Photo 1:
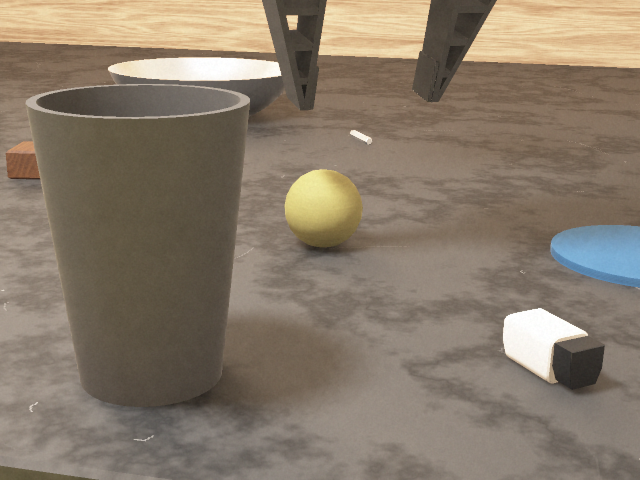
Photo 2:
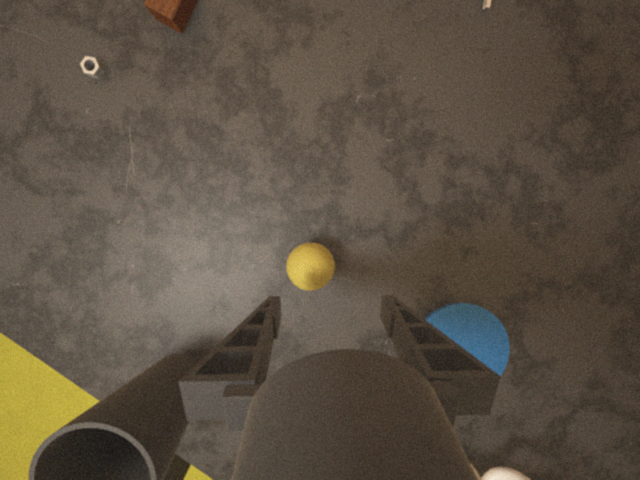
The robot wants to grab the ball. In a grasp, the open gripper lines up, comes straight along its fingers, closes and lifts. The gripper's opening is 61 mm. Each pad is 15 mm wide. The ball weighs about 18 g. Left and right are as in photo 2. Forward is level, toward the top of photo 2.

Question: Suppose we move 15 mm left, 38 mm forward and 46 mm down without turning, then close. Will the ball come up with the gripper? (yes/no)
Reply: no
